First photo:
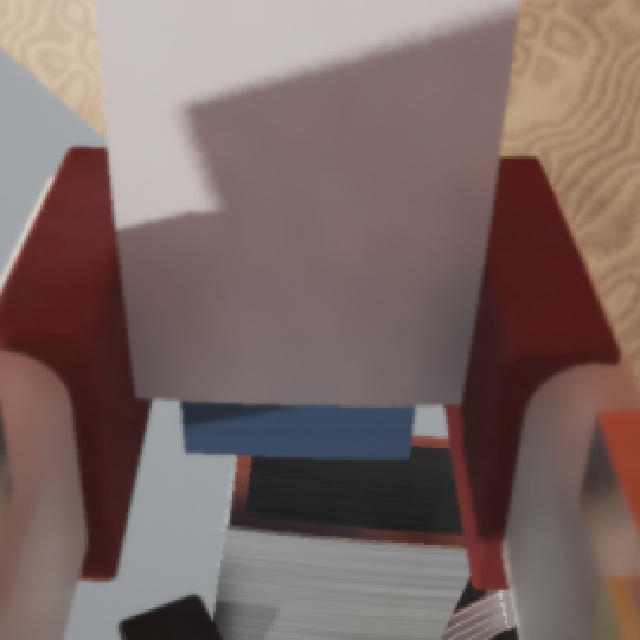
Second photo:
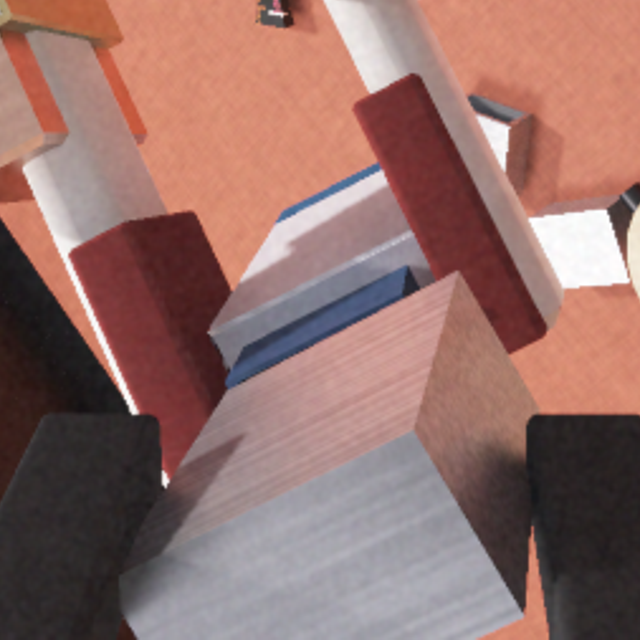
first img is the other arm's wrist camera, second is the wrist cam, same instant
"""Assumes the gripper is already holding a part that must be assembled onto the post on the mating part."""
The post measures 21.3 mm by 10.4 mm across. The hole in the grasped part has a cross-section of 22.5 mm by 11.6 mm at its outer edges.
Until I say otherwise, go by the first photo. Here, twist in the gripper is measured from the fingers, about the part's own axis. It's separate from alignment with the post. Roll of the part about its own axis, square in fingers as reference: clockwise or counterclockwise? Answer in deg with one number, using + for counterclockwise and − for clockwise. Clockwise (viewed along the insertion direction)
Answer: 30
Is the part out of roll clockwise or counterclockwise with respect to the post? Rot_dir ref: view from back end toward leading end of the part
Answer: counterclockwise
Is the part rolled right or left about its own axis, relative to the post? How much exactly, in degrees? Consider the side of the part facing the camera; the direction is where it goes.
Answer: 2 degrees left
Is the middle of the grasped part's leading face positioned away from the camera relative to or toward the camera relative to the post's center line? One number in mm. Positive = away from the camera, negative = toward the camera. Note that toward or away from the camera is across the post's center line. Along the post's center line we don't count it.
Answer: 0.4
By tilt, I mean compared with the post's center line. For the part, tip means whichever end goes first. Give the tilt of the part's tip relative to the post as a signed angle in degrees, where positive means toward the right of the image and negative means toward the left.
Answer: +6°
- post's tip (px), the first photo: [298, 416]
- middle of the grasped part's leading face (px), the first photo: [356, 482]
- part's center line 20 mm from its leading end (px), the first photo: [330, 575]
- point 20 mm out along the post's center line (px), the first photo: [295, 527]
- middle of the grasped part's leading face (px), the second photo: [381, 397]
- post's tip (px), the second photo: [335, 381]
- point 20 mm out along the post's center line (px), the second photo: [312, 463]
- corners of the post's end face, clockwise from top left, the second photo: [224, 382], [402, 293], [448, 380], [271, 467]
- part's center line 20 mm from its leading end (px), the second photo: [343, 505]
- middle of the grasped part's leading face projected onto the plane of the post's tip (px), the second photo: [389, 356]
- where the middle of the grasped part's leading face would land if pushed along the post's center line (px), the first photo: [362, 416]
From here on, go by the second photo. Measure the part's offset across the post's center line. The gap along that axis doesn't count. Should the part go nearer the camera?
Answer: No
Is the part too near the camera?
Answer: Yes
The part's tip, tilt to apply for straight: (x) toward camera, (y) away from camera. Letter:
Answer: y
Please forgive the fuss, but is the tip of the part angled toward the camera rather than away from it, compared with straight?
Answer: Yes
